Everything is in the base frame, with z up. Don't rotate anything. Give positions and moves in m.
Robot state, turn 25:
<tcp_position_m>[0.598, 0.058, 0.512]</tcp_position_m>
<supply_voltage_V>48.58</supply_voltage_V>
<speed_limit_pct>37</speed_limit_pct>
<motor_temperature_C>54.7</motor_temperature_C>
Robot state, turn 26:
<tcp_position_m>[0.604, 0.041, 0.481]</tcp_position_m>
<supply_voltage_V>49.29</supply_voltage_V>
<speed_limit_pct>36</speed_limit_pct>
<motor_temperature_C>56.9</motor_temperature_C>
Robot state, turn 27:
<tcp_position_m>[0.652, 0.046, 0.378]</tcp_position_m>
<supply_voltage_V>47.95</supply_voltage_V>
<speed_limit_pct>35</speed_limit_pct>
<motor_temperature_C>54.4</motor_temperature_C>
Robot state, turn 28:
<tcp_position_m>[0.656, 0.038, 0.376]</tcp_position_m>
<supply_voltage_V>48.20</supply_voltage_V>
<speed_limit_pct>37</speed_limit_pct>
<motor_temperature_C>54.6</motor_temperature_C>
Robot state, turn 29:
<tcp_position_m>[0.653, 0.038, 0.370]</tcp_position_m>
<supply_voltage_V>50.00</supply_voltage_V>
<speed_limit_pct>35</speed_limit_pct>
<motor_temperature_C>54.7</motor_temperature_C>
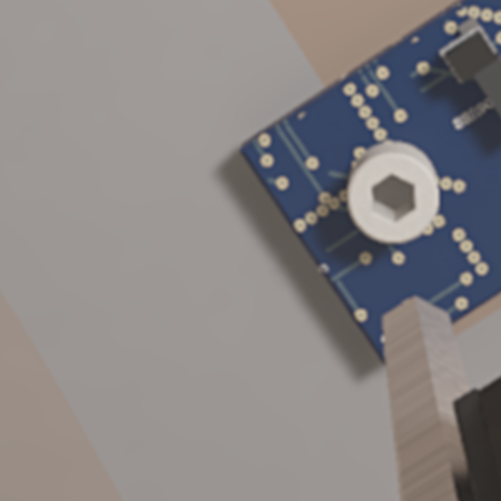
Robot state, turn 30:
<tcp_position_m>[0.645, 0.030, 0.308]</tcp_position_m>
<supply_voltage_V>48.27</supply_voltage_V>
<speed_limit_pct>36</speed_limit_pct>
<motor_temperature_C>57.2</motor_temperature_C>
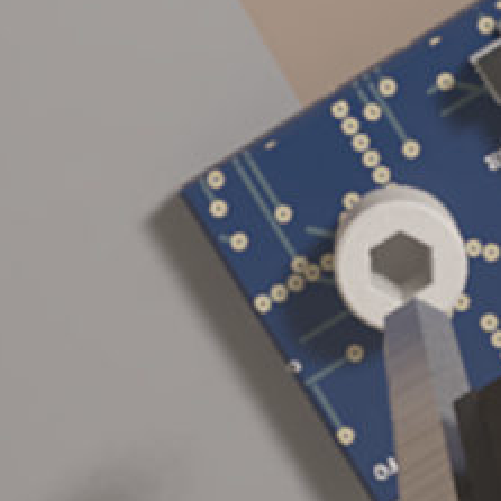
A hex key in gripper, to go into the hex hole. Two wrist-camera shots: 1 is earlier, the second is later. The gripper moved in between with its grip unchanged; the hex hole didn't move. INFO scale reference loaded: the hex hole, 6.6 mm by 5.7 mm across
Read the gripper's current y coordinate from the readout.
0.030 m
